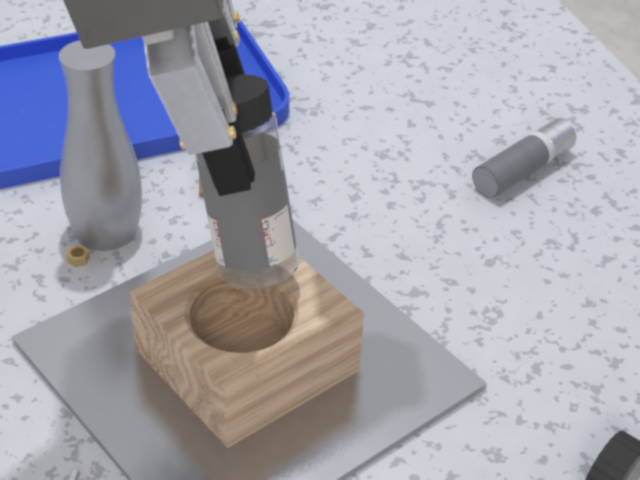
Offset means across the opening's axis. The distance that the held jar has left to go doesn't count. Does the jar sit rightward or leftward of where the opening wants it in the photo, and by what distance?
Rightward, 7.6 mm

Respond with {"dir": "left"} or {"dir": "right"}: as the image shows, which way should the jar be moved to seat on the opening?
{"dir": "left"}

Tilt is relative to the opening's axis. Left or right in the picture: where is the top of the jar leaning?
Left

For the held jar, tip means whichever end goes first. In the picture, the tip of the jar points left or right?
right

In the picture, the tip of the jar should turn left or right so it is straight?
left

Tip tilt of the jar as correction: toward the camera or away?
As correction, the tip should be tilted 13° away from the camera.

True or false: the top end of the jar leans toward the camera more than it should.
False

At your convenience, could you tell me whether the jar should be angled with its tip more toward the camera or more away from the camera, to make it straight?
Away

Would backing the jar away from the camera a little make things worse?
Yes

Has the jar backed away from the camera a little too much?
Yes
